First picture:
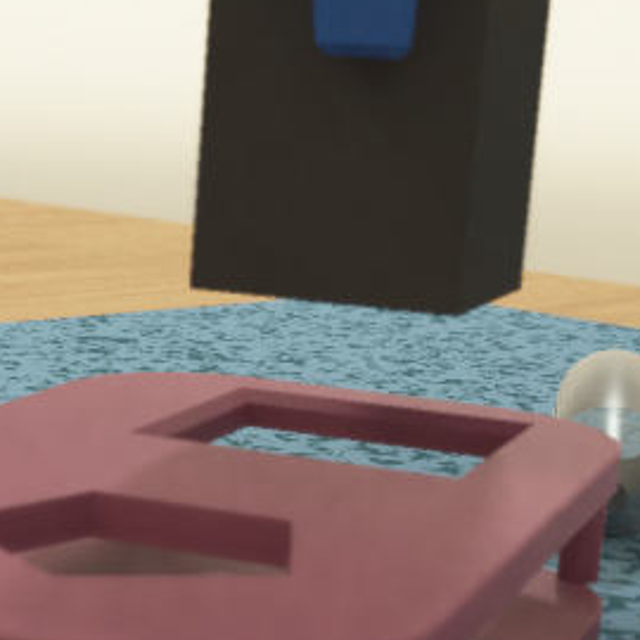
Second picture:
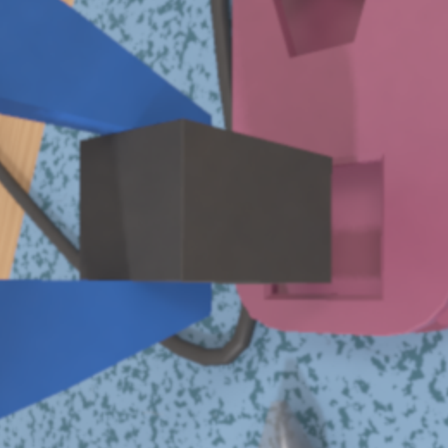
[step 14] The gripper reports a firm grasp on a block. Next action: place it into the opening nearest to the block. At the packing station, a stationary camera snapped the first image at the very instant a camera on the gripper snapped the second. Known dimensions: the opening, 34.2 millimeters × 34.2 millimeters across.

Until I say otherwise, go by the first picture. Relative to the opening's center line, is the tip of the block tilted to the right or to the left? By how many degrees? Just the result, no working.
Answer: 0°

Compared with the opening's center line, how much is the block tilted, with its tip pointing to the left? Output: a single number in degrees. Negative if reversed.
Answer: 0

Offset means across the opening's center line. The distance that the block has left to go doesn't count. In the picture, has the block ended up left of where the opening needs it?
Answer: No

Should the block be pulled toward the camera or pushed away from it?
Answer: pushed

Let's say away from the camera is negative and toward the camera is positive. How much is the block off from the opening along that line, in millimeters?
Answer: +0.8 mm
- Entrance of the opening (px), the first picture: (339, 428)
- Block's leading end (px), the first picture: (360, 289)
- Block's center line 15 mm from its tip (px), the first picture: (371, 155)
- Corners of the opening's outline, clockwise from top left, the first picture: (146, 432), (249, 390), (519, 424), (447, 473)
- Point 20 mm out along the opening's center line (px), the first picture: (354, 254)
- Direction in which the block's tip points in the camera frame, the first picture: [-0.05, 0.97, 0.24]
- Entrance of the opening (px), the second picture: (320, 229)
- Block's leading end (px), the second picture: (280, 223)
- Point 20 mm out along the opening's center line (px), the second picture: (275, 224)
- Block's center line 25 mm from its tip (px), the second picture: (215, 216)
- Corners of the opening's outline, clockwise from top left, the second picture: (268, 172), (378, 158), (377, 294), (268, 293)
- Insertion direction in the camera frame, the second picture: [0.66, 0.00, 0.75]
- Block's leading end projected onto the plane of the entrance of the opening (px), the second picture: (316, 228)
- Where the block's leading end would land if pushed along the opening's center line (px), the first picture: (348, 430)
